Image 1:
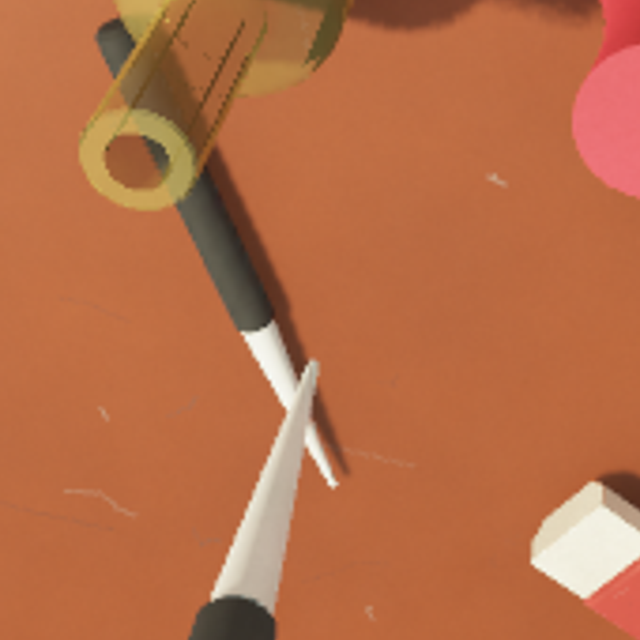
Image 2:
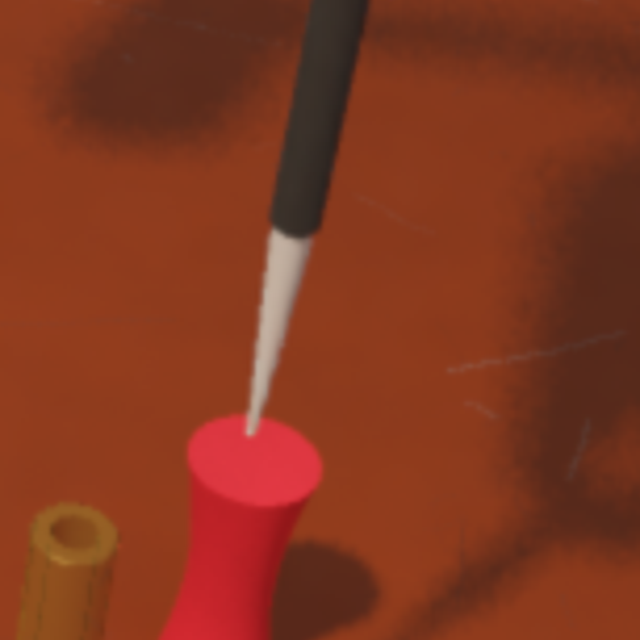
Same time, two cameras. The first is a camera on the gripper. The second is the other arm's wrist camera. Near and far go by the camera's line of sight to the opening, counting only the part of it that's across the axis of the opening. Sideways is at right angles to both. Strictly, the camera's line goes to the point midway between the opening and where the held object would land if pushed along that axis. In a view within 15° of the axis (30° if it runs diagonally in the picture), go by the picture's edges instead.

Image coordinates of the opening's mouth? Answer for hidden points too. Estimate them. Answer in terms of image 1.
(137,162)
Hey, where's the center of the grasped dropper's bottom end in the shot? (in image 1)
(313,364)
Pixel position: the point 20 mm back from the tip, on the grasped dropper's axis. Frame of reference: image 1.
(276,490)
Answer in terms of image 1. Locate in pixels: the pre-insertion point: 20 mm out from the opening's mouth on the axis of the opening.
(81,265)
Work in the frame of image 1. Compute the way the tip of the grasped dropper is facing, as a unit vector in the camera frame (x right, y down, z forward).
[0.00, -0.55, 0.84]
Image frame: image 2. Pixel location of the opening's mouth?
(75,532)
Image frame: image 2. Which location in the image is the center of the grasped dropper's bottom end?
(251,433)
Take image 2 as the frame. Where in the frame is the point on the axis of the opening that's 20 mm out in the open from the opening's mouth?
(90,427)
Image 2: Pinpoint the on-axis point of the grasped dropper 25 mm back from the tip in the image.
(279,295)
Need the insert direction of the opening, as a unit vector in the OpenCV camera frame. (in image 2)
[-0.04, 0.79, 0.61]
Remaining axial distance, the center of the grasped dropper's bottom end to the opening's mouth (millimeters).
13 mm
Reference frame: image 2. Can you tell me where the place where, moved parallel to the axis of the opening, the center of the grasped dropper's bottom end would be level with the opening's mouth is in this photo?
(237,501)
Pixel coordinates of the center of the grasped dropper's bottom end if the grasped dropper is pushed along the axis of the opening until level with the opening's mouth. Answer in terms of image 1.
(334,294)
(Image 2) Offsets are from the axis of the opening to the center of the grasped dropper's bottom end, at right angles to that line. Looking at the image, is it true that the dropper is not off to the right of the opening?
No
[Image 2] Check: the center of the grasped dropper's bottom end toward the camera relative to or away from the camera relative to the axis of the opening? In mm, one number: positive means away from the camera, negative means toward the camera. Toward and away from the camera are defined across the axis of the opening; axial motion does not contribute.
+13
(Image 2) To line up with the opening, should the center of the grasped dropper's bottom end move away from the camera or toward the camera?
toward
